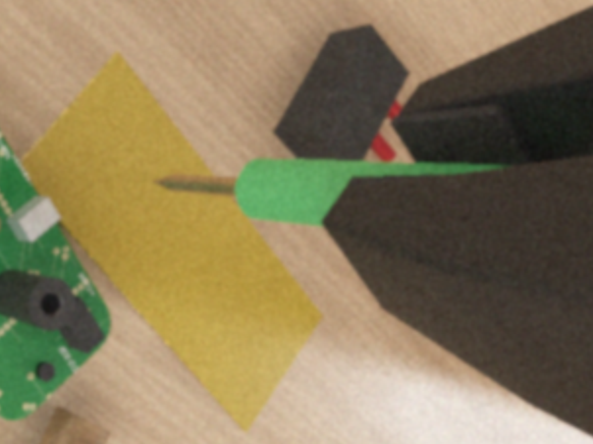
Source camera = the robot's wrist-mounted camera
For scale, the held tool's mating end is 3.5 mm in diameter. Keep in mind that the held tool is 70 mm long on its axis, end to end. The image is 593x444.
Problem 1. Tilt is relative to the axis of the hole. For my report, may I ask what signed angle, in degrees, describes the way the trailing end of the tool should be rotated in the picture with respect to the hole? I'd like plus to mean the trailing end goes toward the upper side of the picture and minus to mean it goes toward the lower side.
+3°
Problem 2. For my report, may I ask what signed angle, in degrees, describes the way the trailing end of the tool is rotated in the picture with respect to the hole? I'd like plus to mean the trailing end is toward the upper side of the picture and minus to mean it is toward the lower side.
-3°
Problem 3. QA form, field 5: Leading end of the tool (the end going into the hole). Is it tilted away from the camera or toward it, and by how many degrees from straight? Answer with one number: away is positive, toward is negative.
-6°
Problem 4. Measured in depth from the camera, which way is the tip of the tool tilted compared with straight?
Toward the camera
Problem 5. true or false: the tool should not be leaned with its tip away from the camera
false
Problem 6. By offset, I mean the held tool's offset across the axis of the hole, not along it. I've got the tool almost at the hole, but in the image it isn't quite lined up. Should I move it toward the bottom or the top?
bottom
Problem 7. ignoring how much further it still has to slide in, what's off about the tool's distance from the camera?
it's too far
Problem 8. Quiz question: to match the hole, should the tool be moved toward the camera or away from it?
Toward it
